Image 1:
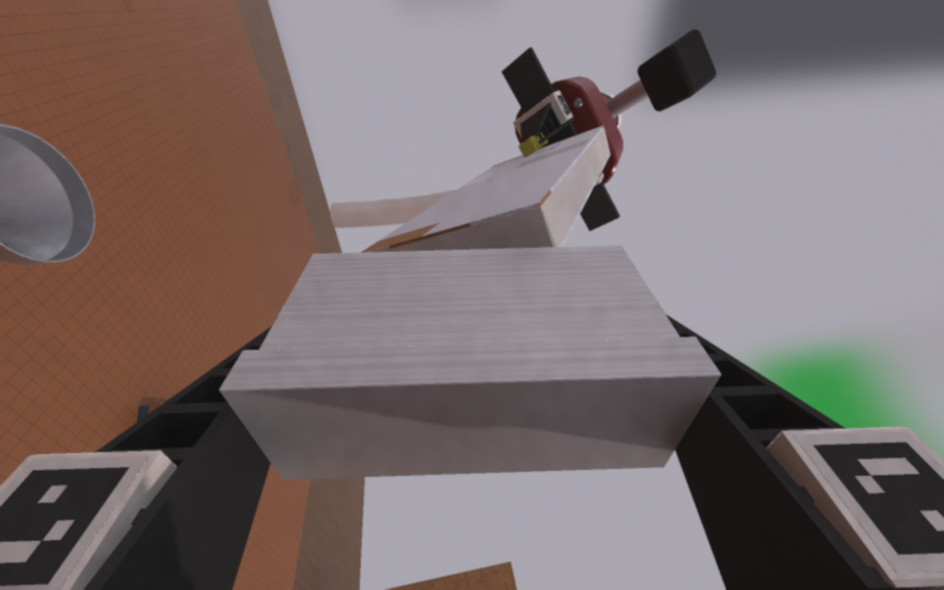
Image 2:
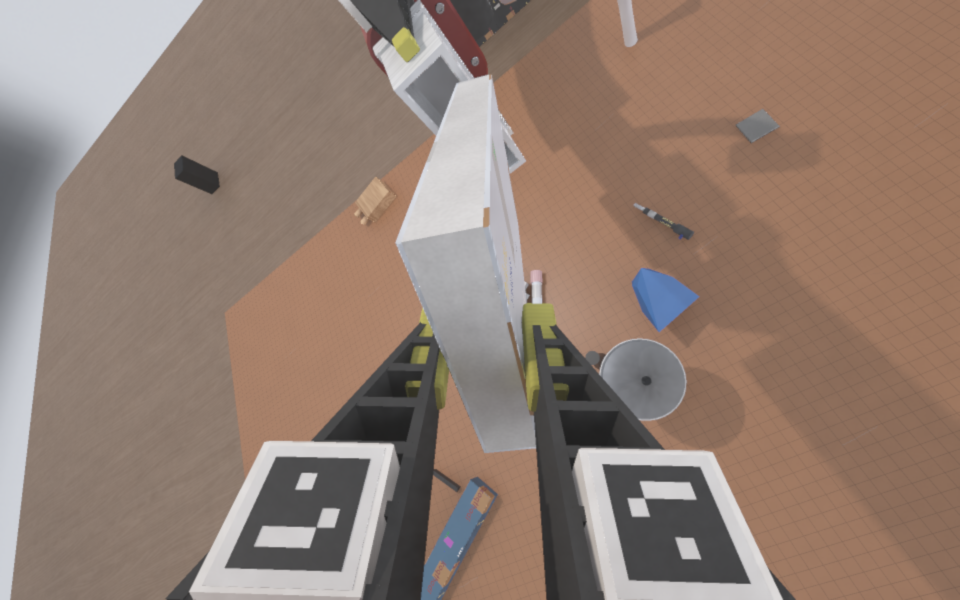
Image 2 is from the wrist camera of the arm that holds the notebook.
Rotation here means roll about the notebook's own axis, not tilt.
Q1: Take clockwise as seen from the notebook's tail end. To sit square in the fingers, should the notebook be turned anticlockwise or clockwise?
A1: Clockwise

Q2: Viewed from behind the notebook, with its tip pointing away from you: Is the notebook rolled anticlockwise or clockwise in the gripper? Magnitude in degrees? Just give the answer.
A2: Anticlockwise, 13°

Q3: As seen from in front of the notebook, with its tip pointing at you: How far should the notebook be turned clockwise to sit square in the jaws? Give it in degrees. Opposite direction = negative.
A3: -13
